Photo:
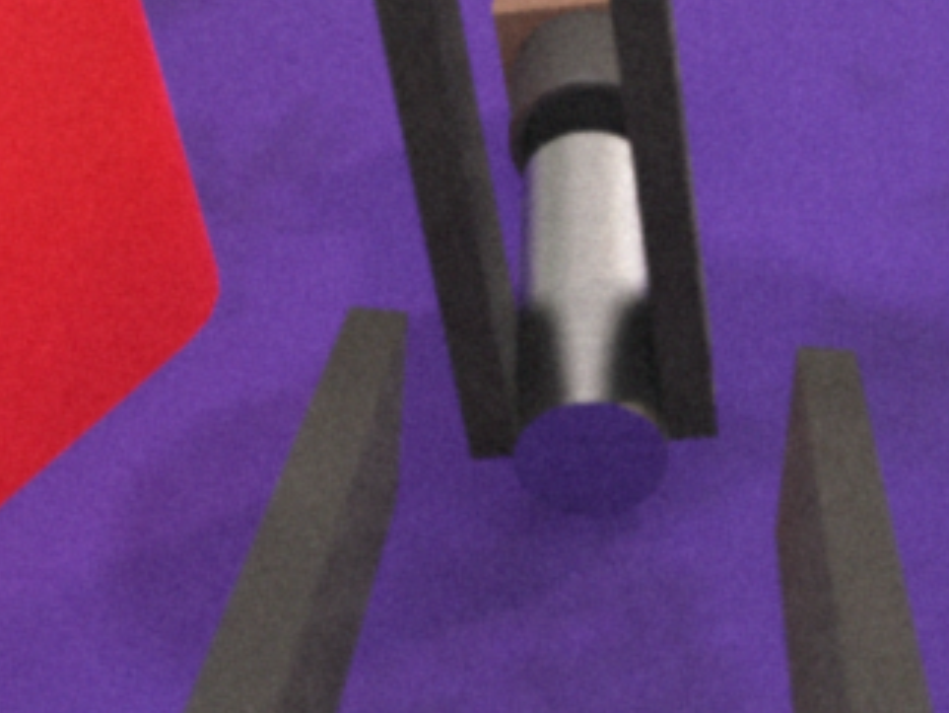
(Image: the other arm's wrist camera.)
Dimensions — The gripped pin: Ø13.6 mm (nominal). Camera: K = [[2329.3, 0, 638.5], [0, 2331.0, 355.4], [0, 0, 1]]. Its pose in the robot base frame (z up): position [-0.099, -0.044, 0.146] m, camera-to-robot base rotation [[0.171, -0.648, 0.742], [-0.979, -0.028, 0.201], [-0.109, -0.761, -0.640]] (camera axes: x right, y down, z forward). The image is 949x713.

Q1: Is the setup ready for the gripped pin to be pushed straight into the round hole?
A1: Yes. It's lined up and straight, so push it straight in.
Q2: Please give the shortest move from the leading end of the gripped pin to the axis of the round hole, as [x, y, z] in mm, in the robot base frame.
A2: [0.0, -0.2, 0.0]
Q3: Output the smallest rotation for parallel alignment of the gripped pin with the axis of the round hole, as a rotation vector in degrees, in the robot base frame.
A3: [0, 0, 0]
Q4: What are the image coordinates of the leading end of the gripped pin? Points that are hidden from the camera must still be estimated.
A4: x=588, y=188
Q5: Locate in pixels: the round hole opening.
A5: x=590, y=146
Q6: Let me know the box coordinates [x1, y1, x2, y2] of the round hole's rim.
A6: [521, 88, 659, 202]
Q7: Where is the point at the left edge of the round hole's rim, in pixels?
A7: x=521, y=146
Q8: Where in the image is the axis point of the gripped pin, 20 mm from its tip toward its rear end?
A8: x=589, y=312
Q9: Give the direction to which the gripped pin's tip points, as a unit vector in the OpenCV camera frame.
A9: [-0.02, -0.64, 0.77]
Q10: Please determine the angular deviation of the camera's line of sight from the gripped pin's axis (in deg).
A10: 36
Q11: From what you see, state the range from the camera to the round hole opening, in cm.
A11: 24.2 cm
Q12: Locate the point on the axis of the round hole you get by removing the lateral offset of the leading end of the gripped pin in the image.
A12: x=590, y=187
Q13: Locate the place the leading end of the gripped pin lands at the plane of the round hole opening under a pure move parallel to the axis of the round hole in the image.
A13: x=588, y=146
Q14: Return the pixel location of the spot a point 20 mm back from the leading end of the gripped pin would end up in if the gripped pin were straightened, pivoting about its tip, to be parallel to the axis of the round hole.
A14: x=589, y=312
